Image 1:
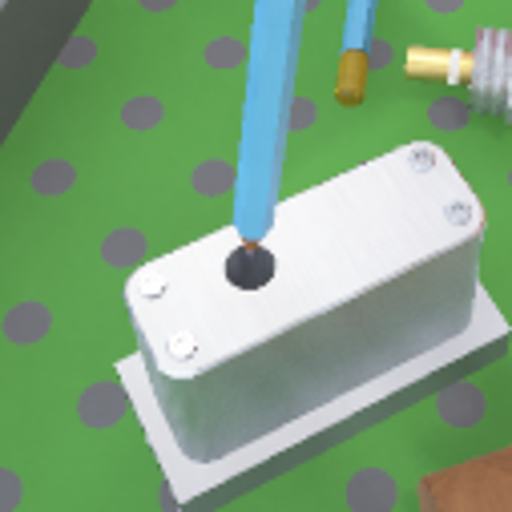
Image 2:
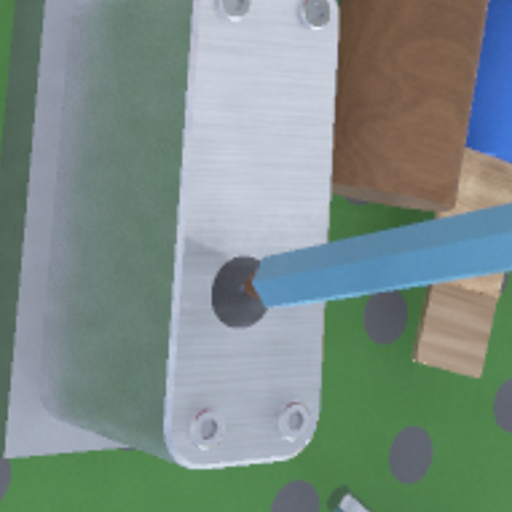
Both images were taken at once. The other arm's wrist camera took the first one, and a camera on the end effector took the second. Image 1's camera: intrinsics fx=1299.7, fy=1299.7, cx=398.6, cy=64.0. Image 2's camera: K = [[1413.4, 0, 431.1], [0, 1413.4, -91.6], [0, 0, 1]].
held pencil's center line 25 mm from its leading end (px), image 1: [260, 167]
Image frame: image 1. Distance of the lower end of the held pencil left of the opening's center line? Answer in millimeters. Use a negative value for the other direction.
-0.3
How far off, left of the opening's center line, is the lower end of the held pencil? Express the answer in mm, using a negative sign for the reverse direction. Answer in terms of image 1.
-0.3
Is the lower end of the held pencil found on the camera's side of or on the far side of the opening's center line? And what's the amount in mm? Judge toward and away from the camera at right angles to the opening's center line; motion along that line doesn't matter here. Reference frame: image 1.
1.4 mm to the far side
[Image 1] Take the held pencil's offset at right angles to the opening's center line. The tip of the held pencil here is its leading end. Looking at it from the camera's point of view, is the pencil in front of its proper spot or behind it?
behind
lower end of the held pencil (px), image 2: [242, 288]
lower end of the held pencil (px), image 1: [249, 254]
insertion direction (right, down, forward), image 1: [-0.02, 0.61, 0.79]
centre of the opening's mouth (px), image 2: [242, 292]
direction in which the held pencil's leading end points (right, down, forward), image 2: [-0.59, 0.29, 0.75]
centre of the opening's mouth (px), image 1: [249, 266]
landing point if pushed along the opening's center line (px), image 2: [234, 287]
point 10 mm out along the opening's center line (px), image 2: [281, 298]
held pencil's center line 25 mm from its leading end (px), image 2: [343, 269]
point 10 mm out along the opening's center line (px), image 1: [246, 239]
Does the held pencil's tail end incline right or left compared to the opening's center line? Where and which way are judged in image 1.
right
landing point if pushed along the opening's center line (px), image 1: [250, 260]
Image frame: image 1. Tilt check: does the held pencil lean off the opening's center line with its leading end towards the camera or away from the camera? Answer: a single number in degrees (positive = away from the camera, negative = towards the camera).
-5
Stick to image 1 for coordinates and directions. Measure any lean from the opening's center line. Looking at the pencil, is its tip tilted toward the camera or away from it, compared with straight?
toward
